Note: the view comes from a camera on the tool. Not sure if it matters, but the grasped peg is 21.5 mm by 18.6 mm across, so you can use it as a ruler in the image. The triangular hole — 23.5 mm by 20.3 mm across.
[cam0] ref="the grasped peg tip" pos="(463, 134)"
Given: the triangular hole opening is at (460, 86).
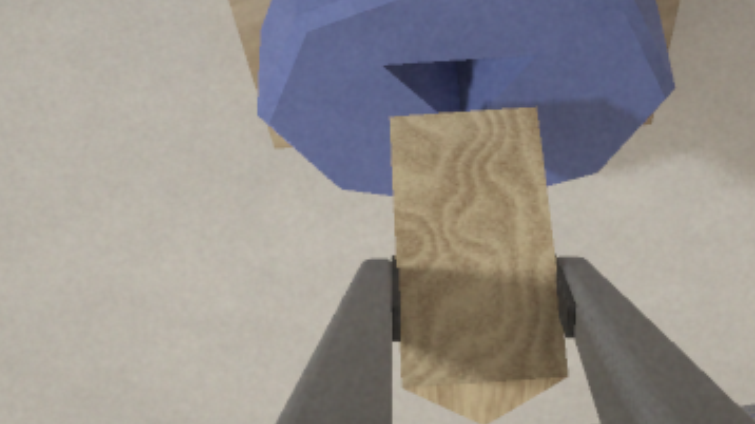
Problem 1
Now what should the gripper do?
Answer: It's lined up and straight, so slide it straight in.
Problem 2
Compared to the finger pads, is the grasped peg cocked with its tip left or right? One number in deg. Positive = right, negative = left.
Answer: -2
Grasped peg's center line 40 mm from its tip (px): (484, 386)
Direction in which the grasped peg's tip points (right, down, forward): [-0.04, -0.89, 0.45]
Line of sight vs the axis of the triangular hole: 55°
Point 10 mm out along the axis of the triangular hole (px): (465, 140)
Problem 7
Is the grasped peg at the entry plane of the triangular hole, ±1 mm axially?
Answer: No
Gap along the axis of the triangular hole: 9 mm
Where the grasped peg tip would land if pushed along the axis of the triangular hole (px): (459, 86)
